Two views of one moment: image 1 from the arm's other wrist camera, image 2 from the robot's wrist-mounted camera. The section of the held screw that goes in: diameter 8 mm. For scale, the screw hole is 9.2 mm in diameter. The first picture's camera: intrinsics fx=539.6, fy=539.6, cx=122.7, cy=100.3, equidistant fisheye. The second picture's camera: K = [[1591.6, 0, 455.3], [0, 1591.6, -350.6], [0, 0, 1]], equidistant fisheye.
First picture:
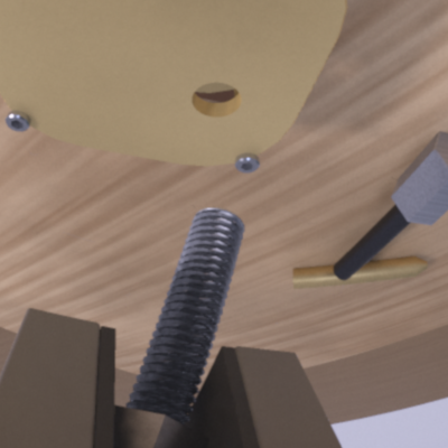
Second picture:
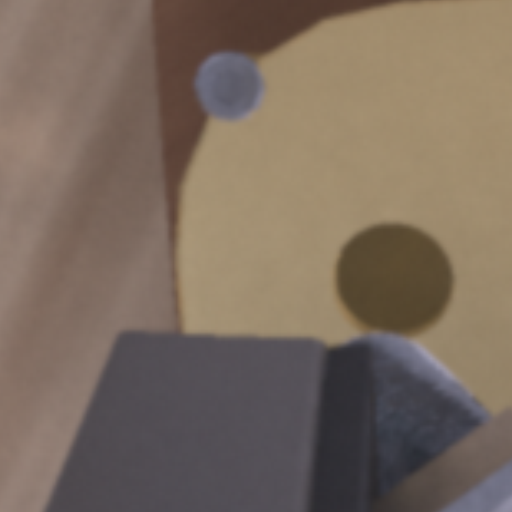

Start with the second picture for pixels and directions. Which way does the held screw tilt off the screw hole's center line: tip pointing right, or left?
Left
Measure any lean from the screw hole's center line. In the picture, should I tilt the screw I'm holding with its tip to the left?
No
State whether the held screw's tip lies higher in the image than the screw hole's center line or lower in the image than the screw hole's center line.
Lower
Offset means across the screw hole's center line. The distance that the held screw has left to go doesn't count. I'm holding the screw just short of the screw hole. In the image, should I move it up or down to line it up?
up
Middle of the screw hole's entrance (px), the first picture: [216, 100]
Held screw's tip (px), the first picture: [219, 222]
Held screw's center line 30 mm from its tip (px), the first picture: [157, 412]
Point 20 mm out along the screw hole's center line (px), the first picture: [214, 189]
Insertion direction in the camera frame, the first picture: [0.13, -0.72, 0.68]
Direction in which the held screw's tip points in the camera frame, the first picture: [0.34, -0.63, 0.70]
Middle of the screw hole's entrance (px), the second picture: [392, 282]
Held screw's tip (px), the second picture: [375, 394]
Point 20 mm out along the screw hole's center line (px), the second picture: [380, 326]
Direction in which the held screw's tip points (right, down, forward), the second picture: [-0.23, 0.22, 0.95]
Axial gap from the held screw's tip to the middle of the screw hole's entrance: 28 mm
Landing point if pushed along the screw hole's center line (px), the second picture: [393, 318]
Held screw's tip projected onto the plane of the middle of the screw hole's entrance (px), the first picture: [221, 90]
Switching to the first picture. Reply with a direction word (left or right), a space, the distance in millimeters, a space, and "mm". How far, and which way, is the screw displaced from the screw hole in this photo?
right 1 mm
